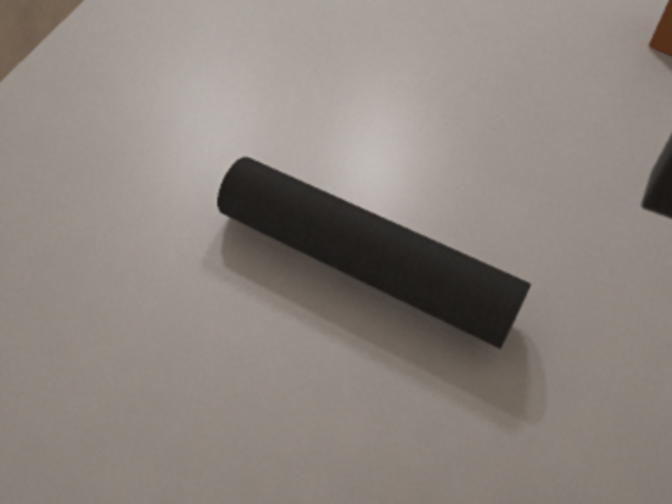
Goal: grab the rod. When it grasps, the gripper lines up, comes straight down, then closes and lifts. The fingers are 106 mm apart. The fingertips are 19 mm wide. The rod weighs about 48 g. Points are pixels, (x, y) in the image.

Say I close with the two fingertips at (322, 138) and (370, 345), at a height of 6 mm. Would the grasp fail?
No
